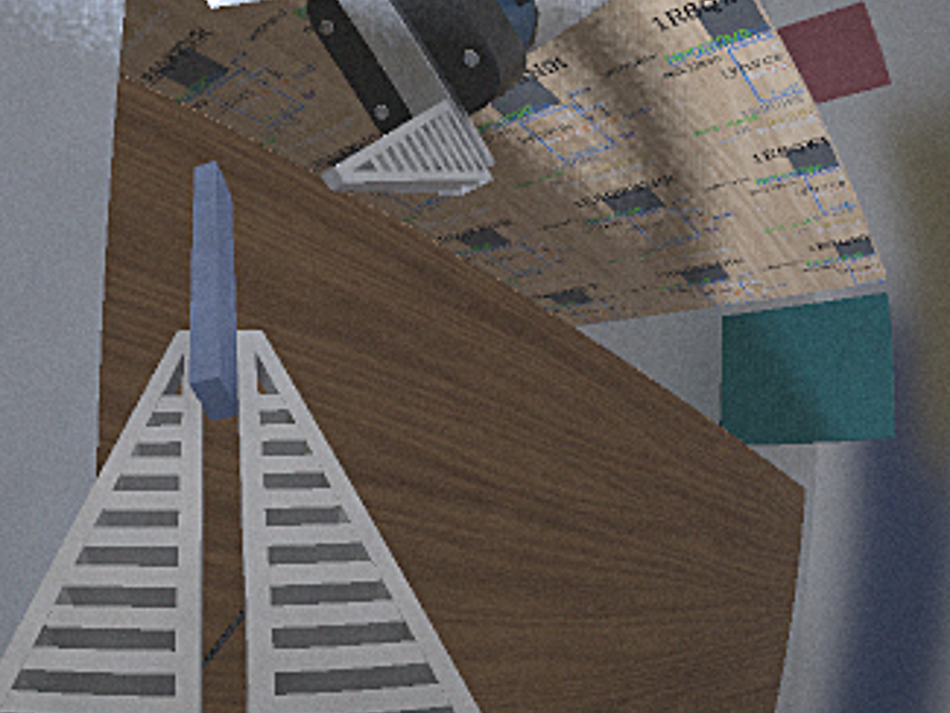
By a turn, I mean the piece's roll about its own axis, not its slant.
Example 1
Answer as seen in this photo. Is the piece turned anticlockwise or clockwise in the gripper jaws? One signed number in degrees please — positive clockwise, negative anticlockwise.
-19.0
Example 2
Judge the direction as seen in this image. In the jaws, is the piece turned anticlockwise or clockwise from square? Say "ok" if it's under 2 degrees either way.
anticlockwise
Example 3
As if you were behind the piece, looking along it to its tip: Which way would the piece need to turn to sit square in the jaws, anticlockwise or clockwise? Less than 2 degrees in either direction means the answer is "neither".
clockwise
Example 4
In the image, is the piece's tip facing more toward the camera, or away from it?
away
